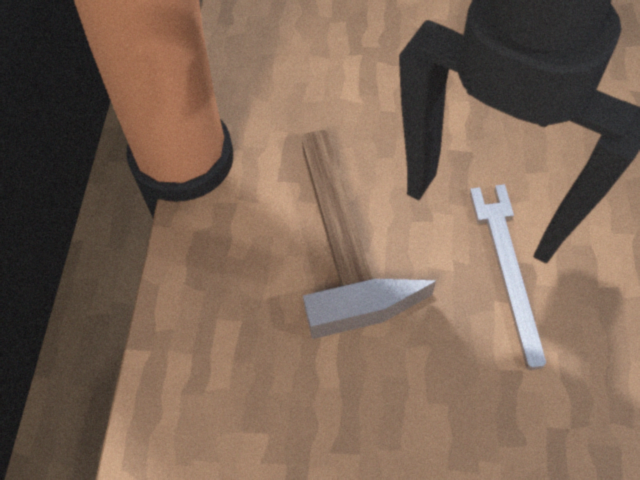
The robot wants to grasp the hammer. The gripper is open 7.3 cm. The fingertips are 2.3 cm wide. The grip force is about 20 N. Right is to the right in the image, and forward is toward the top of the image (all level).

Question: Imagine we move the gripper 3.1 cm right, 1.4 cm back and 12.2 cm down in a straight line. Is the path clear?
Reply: Yes.
